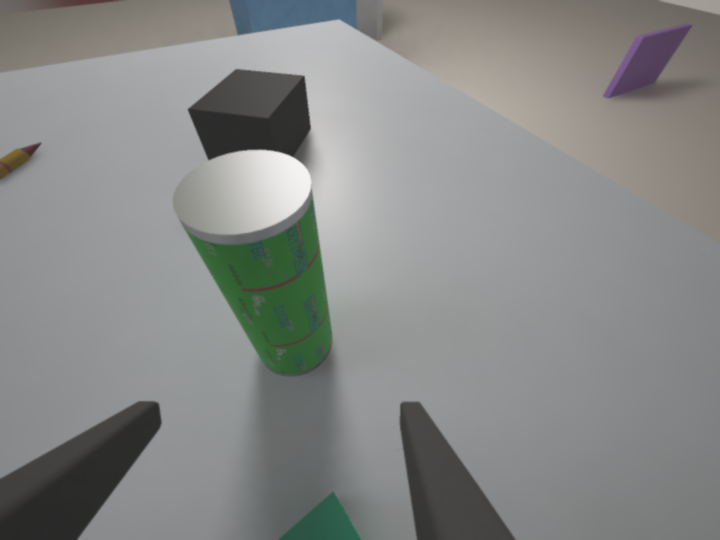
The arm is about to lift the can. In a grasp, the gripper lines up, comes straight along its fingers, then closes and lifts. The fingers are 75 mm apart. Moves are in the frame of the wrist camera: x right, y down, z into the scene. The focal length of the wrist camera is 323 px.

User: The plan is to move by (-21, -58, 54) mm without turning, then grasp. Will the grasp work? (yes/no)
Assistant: yes

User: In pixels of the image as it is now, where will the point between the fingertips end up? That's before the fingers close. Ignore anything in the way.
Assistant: (265, 243)

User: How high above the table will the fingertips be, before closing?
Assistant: 100 mm
